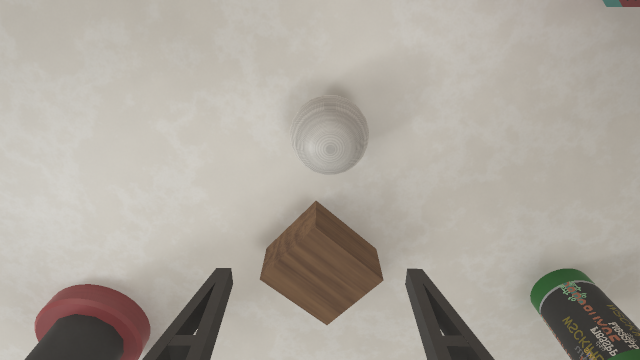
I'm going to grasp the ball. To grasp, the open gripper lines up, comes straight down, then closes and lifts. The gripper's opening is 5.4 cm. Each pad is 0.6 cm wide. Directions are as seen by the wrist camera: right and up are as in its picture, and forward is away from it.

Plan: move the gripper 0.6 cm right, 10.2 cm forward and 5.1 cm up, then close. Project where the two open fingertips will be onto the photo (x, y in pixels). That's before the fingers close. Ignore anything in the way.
(284, 143) and (376, 143)

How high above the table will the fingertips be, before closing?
4.2 cm

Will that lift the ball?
No.

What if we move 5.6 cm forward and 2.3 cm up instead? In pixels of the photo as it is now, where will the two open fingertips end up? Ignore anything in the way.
(260, 194) and (378, 195)

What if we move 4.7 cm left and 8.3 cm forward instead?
(181, 236) and (282, 236)

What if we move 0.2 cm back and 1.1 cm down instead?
(230, 314) and (407, 315)

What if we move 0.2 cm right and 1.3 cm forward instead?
(248, 266) and (404, 266)

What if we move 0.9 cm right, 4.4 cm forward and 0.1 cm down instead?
(278, 251) and (404, 252)

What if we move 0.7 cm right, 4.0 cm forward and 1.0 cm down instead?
(272, 274) and (401, 274)
